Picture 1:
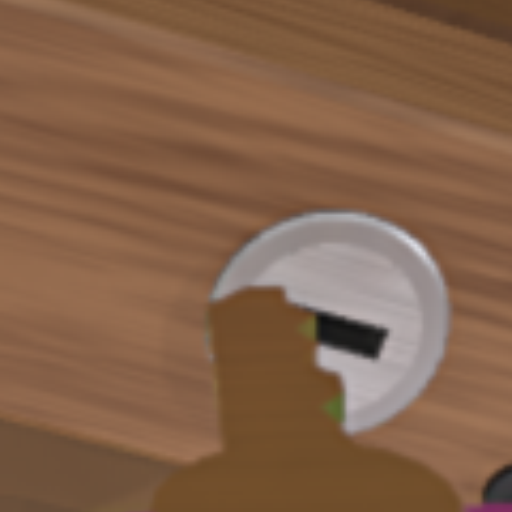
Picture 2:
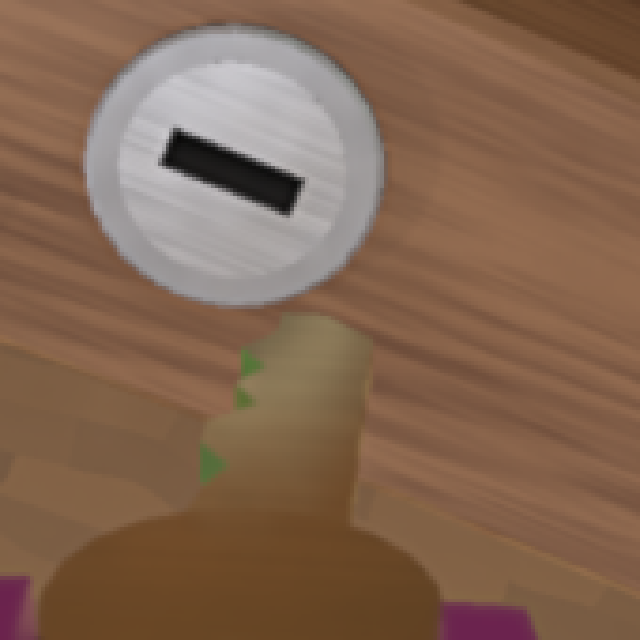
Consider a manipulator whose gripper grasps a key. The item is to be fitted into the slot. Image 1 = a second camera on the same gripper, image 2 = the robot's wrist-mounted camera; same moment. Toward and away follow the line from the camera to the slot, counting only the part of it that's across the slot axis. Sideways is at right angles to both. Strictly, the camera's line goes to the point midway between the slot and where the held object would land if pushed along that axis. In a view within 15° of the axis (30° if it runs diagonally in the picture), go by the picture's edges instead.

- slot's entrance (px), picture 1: (329, 330)
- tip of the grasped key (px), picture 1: (264, 300)
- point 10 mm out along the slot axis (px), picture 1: (347, 384)
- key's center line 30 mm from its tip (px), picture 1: (300, 498)
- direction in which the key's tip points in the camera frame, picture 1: [-0.02, -0.35, 0.94]
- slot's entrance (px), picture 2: (232, 171)
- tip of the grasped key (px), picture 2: (304, 331)
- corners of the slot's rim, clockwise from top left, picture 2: (173, 125), (306, 179), (289, 217), (158, 165)
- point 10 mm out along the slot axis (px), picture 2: (205, 226)
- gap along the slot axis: 9 mm
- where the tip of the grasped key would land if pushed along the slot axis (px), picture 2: (321, 275)
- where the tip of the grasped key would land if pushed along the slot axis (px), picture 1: (251, 253)
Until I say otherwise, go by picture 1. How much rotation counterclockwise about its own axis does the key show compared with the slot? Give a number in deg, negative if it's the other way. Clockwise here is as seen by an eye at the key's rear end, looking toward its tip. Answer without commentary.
19
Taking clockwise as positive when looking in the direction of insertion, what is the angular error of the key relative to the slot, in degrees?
-19°
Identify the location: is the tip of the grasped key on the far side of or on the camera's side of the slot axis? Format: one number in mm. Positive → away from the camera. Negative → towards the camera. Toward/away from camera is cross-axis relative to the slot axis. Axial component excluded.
-8
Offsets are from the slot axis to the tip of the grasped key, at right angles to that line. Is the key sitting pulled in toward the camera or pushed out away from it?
Pulled in toward the camera, 8 mm.
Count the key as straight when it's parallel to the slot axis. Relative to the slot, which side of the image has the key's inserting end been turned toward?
Right
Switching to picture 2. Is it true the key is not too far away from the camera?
No
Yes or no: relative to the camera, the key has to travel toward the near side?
Yes
